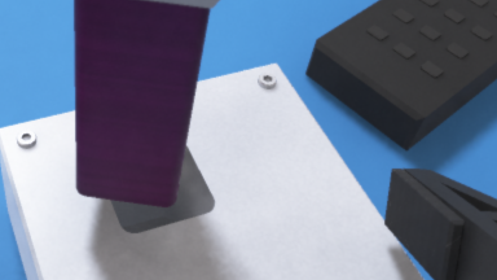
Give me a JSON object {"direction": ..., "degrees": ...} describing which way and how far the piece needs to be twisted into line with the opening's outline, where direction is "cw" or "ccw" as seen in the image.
{"direction": "ccw", "degrees": 27}

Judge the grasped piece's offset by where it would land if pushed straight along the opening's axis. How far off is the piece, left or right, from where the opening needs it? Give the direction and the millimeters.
4.9 mm left

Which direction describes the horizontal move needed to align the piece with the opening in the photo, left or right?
Right

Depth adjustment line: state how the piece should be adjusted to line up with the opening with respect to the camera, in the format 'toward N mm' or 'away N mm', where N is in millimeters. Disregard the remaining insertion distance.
away 2.7 mm
